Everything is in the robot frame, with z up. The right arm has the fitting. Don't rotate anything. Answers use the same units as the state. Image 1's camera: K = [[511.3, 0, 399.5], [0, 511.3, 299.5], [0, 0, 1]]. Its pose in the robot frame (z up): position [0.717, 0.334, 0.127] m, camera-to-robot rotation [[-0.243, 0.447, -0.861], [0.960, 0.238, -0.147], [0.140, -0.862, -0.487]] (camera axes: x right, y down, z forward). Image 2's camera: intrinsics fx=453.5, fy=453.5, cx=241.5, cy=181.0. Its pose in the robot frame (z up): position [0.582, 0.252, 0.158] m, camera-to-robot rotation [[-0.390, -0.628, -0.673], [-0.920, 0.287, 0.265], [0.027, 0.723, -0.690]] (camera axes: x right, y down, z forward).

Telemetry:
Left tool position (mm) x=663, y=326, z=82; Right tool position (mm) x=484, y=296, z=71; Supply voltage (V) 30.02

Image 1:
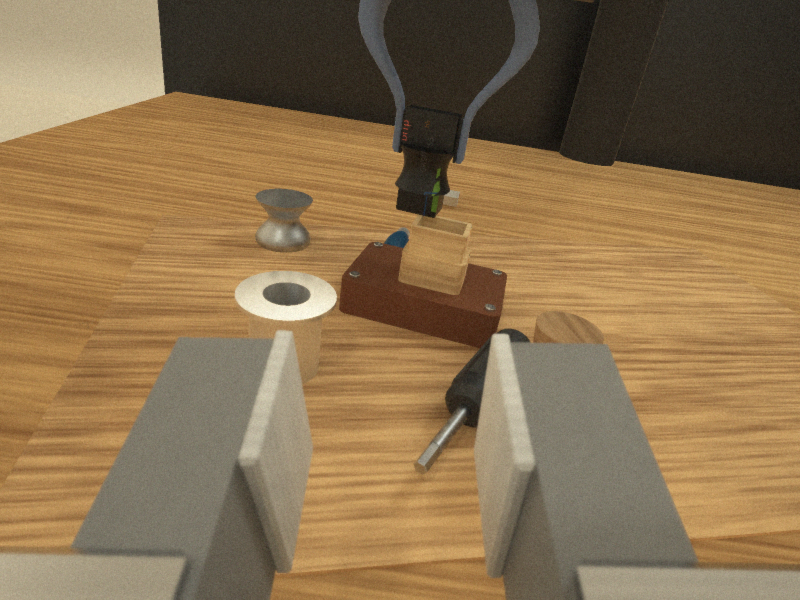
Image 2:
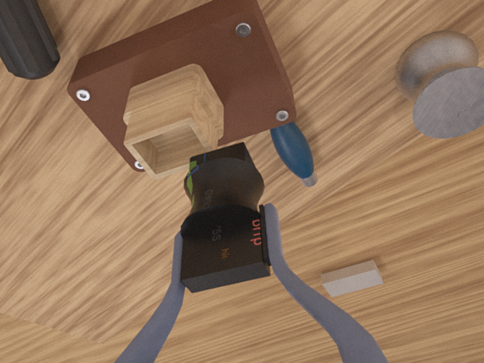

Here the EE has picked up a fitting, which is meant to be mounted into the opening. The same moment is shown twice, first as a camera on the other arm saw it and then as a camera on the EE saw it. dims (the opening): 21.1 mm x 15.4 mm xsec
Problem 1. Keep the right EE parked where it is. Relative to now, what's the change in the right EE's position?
x=0, y=0, z=0
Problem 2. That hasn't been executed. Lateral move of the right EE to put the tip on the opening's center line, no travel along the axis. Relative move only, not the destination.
x=12, y=14, z=0
